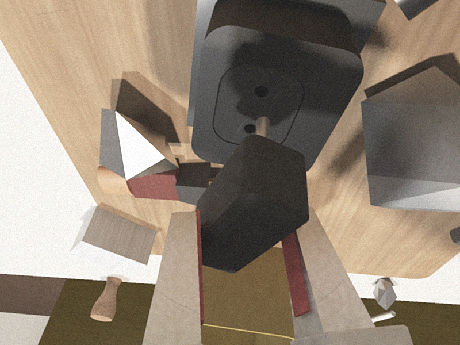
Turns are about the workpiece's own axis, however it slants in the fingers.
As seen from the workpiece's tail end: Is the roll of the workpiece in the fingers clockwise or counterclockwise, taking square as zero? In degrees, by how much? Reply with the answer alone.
21° clockwise
